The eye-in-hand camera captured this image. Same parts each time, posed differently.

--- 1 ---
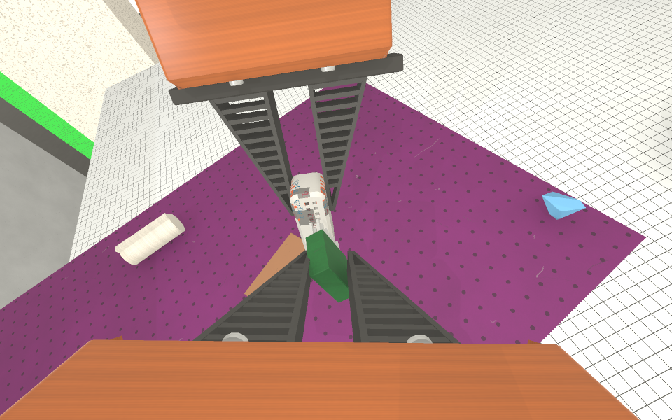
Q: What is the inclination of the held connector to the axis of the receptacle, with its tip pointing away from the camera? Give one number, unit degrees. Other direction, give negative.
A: 4
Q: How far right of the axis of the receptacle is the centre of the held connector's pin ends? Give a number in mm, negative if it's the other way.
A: 4.5
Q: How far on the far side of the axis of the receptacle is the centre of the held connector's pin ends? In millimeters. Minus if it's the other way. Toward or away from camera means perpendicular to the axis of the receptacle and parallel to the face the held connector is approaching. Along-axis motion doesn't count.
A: 2.1
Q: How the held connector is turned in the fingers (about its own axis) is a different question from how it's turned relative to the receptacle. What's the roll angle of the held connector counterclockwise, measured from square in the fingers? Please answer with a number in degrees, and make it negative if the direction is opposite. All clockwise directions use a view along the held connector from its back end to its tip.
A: 30
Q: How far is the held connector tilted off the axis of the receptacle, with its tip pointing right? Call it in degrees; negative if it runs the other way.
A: -5
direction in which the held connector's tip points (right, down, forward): [-0.16, -0.63, 0.76]

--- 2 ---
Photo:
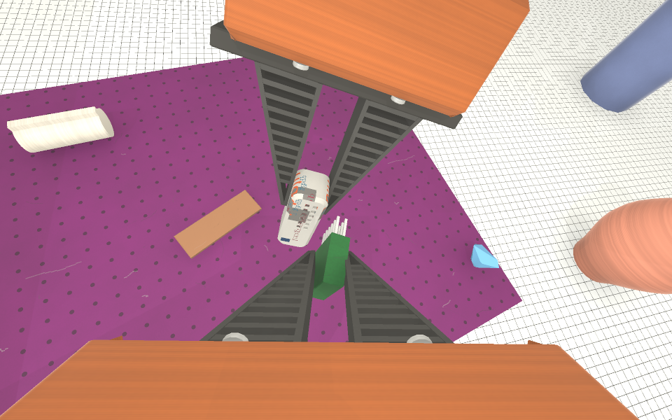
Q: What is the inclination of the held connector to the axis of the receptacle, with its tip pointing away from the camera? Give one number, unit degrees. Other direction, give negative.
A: -4
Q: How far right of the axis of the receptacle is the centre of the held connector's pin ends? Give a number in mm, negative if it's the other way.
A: 13.2
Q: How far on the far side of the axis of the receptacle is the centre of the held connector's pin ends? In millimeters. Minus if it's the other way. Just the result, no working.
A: -2.0
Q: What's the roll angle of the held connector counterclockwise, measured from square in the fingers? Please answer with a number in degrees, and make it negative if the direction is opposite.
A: -19
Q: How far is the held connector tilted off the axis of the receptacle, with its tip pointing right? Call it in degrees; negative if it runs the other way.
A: 6
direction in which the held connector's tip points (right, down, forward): [0.15, -0.82, 0.55]

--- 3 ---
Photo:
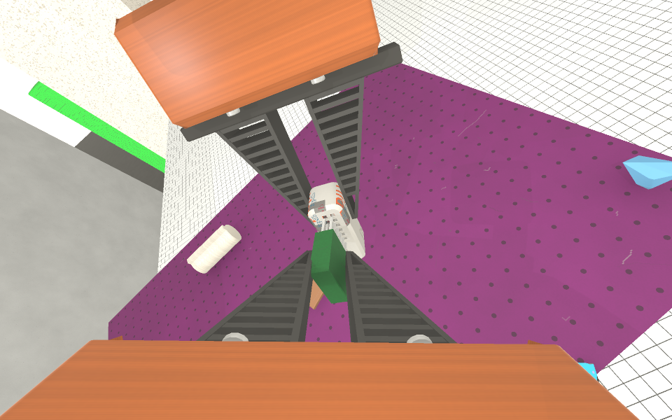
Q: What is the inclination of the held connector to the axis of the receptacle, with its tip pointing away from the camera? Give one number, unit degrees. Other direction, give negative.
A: 4
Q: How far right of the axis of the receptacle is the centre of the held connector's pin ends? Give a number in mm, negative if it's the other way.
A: 0.0
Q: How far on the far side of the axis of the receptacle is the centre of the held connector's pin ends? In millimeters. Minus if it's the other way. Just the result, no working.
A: -0.3
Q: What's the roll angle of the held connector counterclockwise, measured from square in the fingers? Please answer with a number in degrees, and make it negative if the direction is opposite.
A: 23
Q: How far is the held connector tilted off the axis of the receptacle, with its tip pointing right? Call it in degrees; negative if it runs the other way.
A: 4
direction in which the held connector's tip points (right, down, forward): [0.07, -0.67, 0.74]

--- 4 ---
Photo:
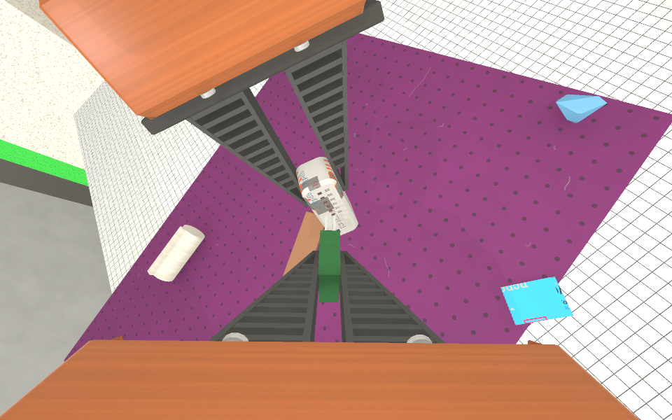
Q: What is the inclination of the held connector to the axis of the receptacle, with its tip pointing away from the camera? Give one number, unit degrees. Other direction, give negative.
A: 7
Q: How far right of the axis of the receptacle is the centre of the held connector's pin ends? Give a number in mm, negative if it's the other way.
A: -3.7
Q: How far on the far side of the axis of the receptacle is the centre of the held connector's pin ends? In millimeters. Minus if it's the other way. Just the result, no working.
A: 6.5
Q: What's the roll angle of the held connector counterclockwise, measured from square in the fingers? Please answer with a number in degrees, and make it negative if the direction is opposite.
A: 0
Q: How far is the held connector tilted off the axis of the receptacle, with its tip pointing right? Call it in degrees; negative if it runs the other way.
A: 14
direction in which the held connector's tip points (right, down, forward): [0.00, -0.72, 0.69]

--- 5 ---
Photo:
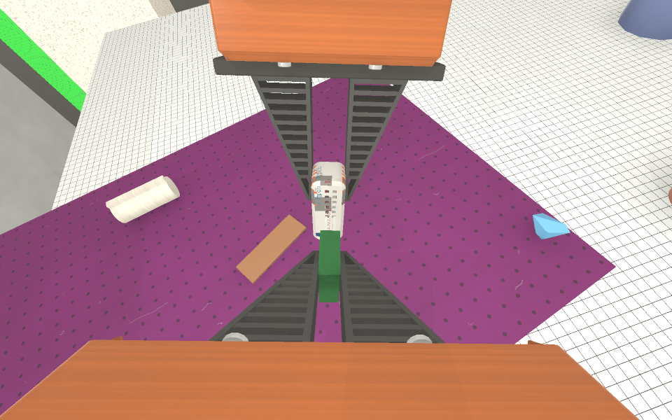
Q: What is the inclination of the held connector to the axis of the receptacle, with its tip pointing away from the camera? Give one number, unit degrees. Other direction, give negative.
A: 0
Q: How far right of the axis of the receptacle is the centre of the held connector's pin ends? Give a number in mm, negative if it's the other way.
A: 0.0
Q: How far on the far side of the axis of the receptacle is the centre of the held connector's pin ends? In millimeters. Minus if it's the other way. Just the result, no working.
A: 0.0
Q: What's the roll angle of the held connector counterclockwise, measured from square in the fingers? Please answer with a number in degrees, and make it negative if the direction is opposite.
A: 0
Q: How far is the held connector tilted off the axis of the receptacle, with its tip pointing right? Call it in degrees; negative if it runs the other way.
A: 0
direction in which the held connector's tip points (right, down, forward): [0.00, -0.72, 0.69]
